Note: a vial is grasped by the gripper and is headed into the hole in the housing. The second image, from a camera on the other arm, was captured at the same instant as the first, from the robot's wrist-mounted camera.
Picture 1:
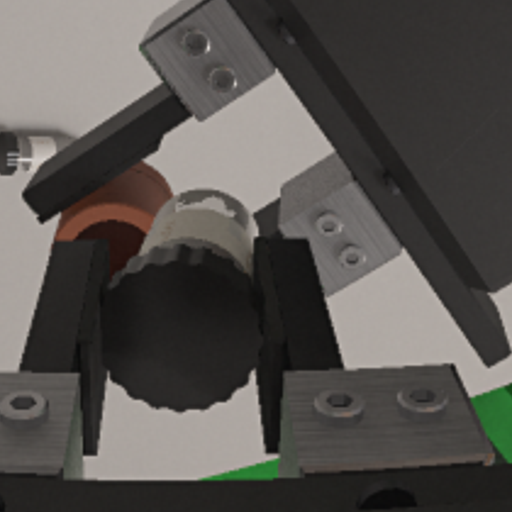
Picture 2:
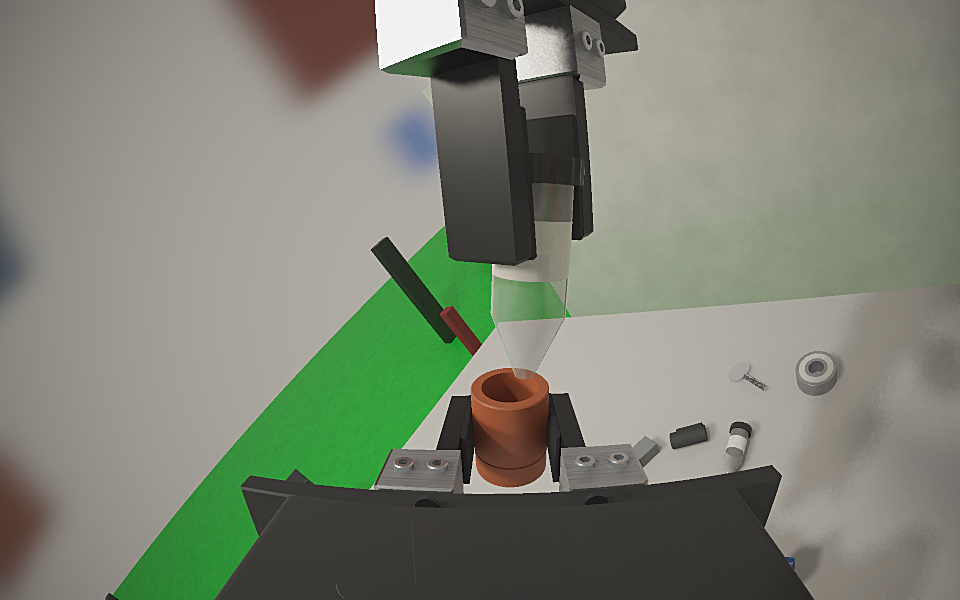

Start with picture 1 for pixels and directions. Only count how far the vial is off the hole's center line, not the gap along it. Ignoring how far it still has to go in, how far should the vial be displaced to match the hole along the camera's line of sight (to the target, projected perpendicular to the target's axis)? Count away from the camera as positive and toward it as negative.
+17.0 mm

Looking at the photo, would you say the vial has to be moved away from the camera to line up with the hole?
Yes

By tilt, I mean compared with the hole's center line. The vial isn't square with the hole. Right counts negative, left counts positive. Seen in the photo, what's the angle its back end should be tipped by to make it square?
-7.5°

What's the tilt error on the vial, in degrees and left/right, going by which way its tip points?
7.5° right

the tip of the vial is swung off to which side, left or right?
right

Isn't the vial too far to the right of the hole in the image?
Yes

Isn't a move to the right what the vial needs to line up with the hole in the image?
No
